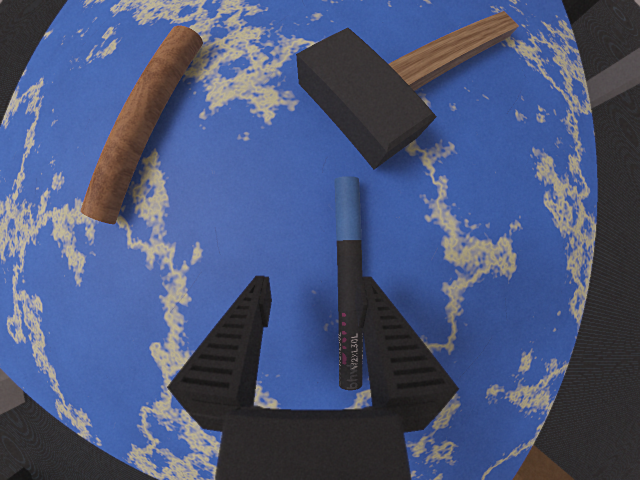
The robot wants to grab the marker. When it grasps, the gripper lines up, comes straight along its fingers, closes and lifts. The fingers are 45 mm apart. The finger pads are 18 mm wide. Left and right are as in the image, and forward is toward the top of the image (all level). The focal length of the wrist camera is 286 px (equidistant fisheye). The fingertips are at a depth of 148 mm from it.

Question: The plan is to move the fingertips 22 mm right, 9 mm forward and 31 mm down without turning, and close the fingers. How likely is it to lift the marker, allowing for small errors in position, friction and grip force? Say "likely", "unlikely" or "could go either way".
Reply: likely

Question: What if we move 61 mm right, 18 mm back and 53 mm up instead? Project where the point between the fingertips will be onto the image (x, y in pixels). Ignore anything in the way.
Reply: (470, 347)

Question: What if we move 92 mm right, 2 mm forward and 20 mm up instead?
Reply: (491, 285)
